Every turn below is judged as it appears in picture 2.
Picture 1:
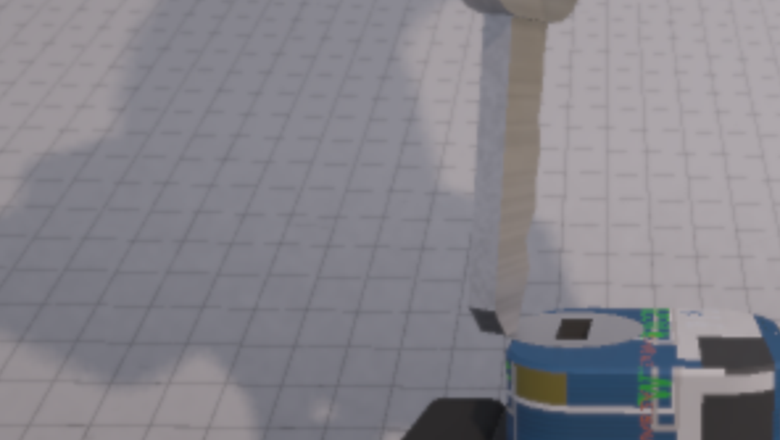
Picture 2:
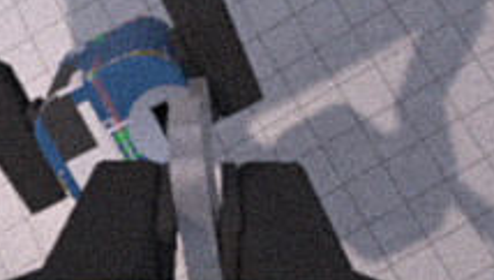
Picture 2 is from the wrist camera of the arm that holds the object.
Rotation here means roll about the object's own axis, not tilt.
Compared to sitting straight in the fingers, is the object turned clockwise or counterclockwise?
Counterclockwise
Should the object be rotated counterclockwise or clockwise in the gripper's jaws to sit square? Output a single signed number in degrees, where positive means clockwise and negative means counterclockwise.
10
